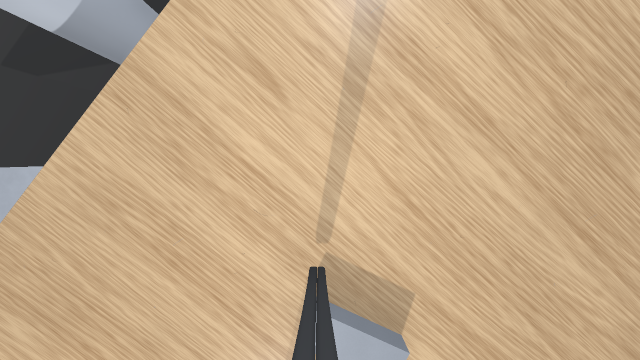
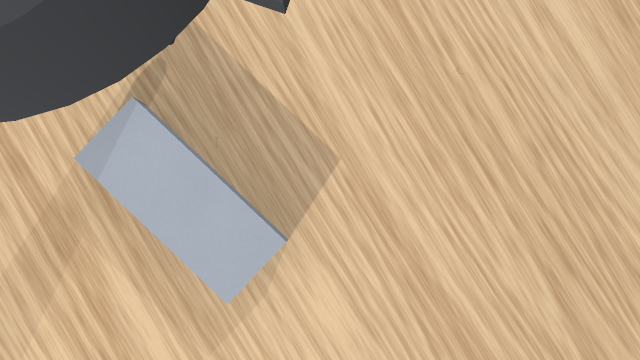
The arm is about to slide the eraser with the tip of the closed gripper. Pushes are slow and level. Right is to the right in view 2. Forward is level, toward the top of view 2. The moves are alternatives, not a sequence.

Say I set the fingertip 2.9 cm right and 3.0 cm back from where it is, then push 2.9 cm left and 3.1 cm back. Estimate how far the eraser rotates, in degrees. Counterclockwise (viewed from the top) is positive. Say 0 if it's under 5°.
-40

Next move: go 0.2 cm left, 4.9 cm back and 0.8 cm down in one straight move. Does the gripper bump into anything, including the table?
Yes.

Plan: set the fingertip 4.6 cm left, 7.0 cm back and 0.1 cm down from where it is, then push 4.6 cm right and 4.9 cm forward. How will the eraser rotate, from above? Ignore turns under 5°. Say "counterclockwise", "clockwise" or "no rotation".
clockwise

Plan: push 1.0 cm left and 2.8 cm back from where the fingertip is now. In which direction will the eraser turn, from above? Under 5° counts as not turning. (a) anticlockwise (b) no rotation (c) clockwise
a

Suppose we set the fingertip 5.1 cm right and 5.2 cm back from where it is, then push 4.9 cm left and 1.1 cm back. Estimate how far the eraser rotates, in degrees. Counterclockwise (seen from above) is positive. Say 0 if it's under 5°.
-49

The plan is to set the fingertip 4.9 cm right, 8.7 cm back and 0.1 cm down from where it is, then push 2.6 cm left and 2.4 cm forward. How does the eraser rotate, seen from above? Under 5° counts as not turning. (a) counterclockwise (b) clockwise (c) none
c

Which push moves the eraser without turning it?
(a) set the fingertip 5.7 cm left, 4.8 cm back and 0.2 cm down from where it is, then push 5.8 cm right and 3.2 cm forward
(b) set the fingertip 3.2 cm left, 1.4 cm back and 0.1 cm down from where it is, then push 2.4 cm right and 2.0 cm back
(b)

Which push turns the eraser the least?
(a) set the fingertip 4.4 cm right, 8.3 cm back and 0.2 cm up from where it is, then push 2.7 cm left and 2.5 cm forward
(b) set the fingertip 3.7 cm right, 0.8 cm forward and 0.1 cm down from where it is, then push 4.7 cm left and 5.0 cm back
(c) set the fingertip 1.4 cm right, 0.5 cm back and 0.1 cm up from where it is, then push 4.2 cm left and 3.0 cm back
(a)

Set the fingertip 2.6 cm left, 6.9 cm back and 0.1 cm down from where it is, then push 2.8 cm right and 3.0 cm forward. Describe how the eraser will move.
It slides, and turns clockwise by about 30° (seen from above).

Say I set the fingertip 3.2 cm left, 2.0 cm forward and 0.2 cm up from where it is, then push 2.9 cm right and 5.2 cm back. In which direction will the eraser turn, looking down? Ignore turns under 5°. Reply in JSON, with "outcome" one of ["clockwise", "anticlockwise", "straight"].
{"outcome": "straight"}

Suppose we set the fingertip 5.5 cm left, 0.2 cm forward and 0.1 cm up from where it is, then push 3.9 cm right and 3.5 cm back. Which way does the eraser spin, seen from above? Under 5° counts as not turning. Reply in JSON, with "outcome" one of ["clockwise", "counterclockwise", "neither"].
{"outcome": "neither"}
